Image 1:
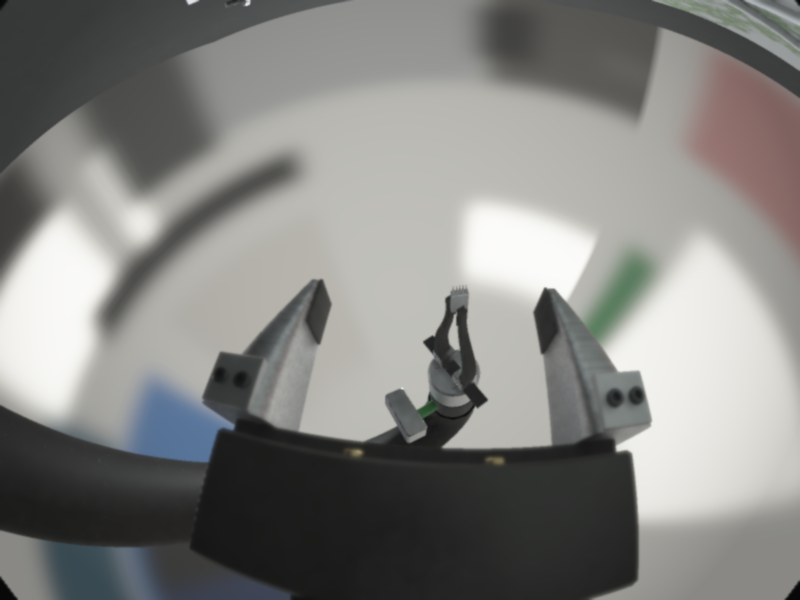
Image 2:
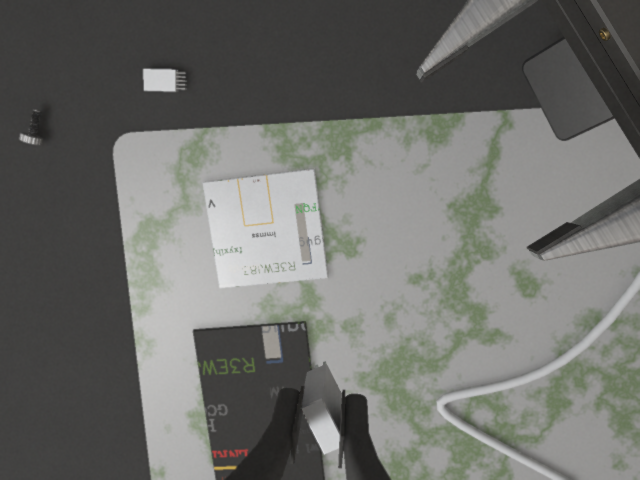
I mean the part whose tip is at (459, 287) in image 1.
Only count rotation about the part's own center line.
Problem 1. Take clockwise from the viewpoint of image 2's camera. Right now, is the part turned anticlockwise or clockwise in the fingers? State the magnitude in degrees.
Anticlockwise, 30 degrees
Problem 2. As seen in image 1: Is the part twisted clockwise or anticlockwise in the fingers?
Clockwise
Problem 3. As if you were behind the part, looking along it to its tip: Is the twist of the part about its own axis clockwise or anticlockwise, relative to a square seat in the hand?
Anticlockwise
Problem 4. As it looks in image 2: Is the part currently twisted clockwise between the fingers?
No
